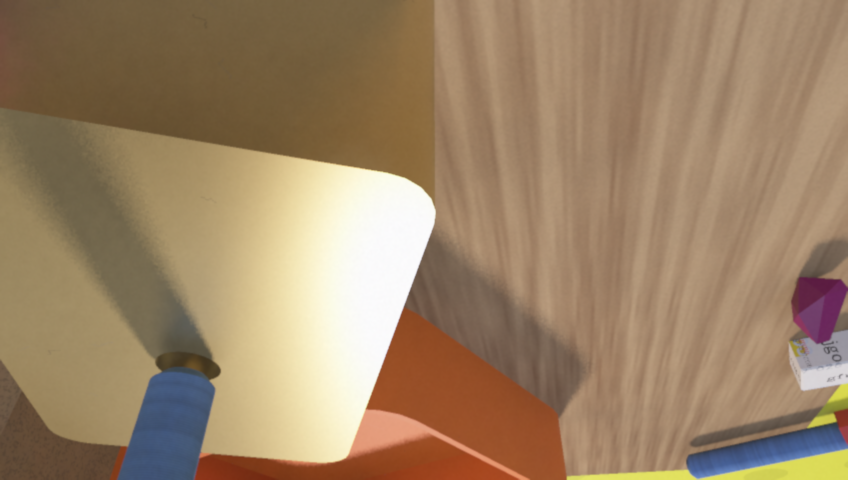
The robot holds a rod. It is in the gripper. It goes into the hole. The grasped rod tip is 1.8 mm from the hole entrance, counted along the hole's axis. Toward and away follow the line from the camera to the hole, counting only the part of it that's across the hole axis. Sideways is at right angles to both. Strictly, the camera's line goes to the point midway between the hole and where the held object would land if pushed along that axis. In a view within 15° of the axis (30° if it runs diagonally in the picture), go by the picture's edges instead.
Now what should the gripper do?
It's lined up and straight, so guide it straight in.
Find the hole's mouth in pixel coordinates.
(188, 367)
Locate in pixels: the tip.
(185, 376)
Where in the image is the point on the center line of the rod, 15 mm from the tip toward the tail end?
(161, 463)
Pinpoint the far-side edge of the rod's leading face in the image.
(183, 384)
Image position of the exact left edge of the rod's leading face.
(163, 372)
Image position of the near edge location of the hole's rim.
(192, 353)
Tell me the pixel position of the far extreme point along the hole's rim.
(184, 379)
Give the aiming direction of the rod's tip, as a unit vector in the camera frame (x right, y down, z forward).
[0.01, -0.78, 0.63]
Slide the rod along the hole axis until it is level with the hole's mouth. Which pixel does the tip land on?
(188, 367)
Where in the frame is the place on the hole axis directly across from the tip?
(185, 376)
